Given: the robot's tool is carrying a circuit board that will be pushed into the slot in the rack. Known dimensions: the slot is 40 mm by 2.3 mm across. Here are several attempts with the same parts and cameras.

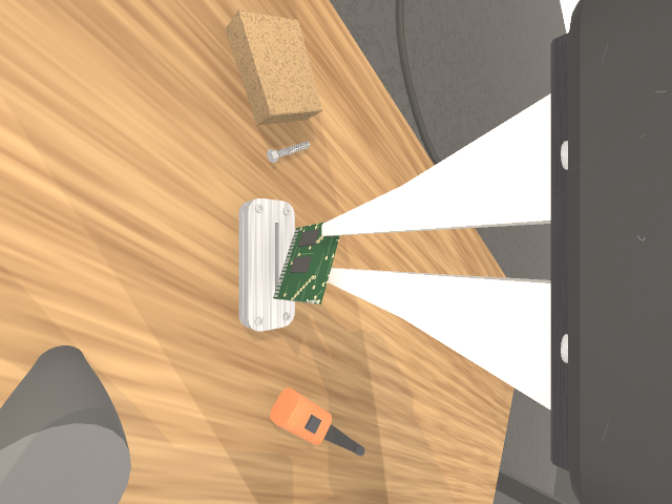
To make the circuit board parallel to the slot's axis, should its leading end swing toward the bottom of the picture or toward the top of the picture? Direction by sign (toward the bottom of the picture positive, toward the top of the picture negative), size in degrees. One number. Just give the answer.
-3
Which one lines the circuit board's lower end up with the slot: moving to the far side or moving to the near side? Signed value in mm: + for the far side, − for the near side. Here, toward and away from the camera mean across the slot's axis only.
-2.9
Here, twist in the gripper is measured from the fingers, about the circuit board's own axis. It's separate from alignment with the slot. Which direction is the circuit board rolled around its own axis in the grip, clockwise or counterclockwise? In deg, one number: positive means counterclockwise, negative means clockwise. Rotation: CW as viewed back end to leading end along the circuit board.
-23

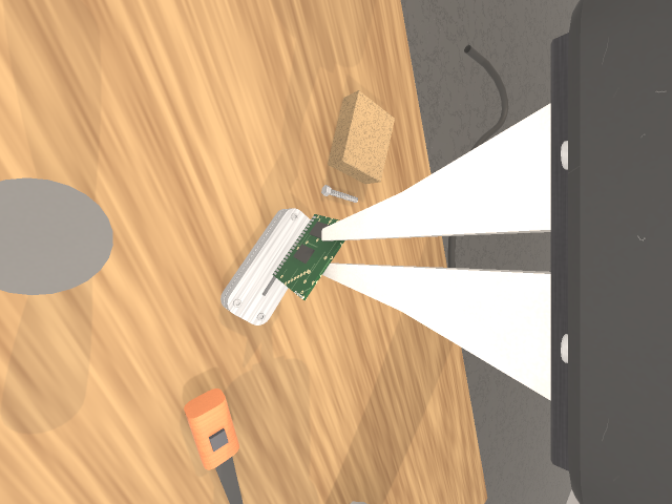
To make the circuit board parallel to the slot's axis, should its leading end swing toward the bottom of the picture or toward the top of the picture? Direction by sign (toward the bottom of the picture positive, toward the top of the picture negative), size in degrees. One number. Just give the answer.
9
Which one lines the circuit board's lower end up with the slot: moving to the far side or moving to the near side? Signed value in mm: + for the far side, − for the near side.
2.2
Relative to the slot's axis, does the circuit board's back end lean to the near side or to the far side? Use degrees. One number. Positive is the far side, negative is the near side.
-4
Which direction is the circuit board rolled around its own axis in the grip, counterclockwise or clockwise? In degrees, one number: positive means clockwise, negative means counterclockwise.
32

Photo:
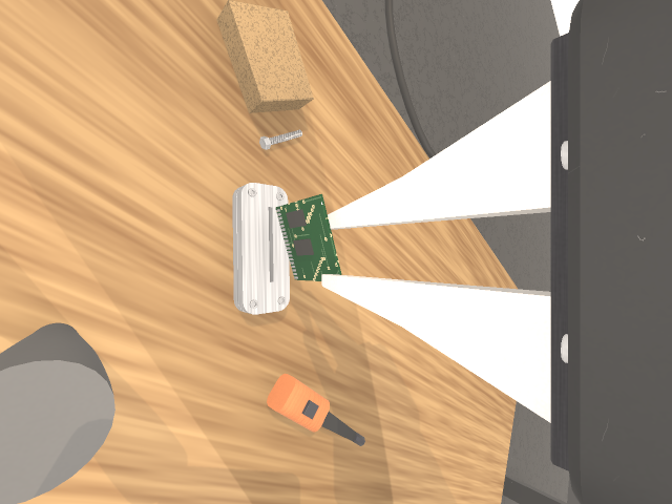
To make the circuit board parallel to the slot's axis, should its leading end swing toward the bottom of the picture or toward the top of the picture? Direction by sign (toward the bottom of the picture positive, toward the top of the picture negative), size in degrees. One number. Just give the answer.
0
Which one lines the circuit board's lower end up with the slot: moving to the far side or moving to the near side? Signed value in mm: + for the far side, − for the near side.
-4.9
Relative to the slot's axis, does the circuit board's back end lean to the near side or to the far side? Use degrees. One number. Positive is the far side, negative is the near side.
0
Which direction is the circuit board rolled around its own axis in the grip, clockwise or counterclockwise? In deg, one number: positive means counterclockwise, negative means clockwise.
16

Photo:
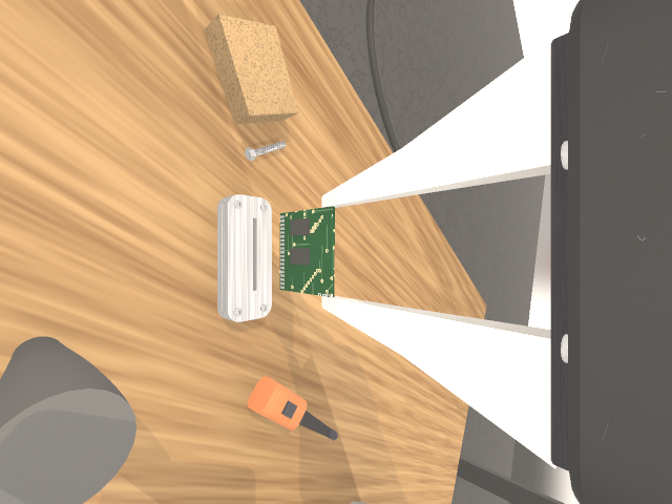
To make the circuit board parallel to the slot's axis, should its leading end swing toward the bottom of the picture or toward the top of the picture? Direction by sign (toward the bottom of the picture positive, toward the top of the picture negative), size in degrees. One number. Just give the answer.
0
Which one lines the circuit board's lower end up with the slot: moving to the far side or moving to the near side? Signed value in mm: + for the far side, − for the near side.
-3.2
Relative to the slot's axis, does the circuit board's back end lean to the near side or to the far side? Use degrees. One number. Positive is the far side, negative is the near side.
0
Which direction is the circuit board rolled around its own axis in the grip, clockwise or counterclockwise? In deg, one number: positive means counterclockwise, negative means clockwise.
0

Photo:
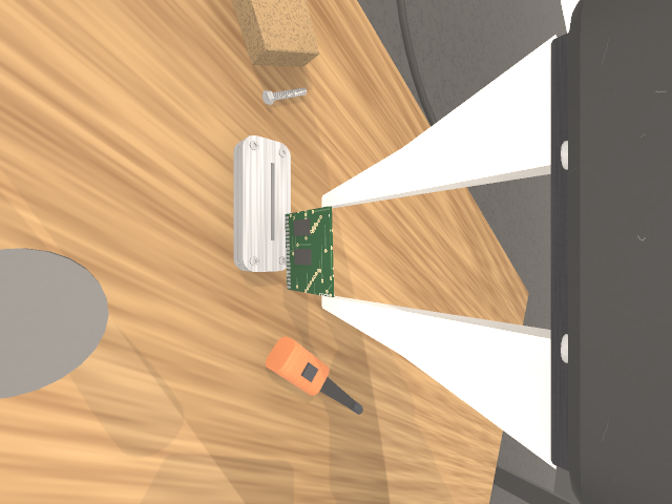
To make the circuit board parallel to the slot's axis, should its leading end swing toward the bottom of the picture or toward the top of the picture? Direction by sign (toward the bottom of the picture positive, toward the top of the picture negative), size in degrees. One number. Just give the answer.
0
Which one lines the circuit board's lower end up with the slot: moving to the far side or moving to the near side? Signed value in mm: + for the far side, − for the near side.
-3.2
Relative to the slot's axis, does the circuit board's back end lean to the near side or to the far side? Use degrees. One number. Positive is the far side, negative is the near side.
-1
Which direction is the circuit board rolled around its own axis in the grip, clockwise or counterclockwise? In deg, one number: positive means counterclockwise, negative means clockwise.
2

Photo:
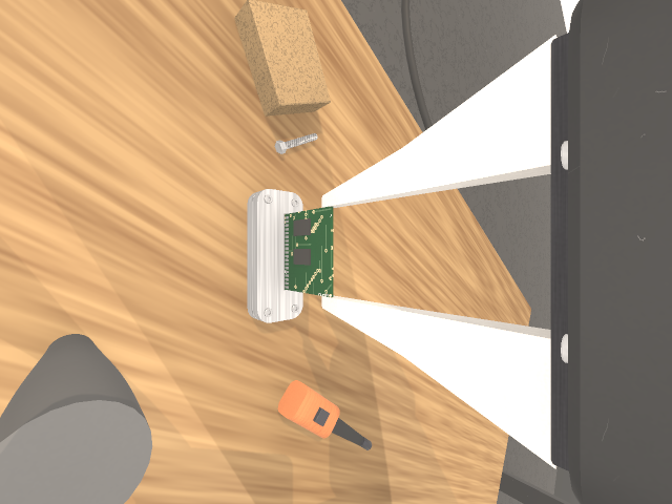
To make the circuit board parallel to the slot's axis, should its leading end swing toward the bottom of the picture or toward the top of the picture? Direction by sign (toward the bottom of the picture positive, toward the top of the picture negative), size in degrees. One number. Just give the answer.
0
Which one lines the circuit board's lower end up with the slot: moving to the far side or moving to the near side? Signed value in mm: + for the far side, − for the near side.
0.0
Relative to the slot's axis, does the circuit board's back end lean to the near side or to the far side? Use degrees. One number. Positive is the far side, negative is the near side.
0
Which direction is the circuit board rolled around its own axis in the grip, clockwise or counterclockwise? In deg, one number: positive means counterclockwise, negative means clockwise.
0

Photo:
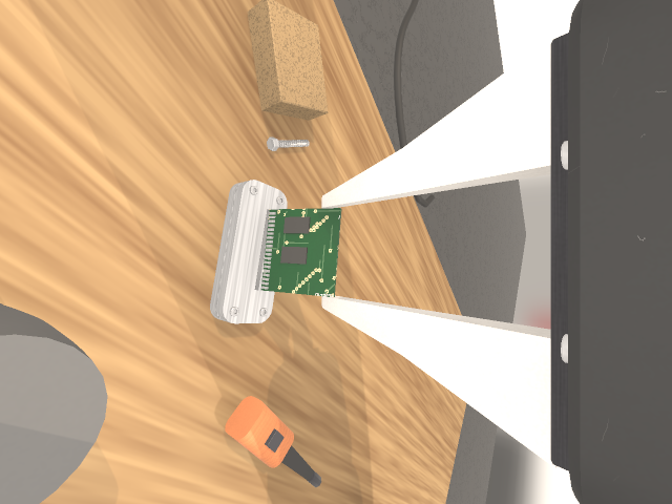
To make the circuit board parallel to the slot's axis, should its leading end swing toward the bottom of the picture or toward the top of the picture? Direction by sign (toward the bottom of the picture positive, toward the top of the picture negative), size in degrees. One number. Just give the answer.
1
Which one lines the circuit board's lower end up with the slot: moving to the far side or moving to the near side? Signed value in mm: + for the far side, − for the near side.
0.0
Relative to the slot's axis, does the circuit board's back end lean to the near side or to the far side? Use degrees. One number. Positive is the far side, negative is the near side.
18
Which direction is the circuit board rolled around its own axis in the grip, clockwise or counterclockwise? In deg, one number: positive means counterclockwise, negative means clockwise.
-7

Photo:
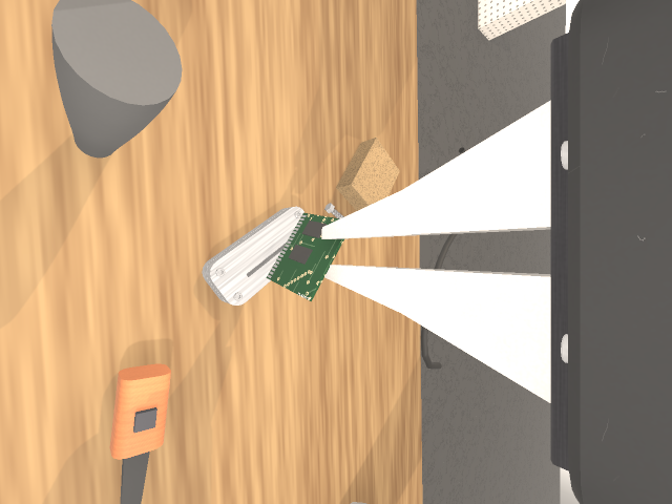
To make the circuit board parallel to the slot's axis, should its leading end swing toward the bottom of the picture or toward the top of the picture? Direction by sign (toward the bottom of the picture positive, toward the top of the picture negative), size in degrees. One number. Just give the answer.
10
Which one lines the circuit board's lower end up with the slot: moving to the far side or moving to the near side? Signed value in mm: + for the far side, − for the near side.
3.0
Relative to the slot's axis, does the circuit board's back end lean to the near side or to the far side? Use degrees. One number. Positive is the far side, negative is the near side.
0
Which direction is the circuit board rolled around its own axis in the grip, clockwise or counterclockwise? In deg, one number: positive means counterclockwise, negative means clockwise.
-28
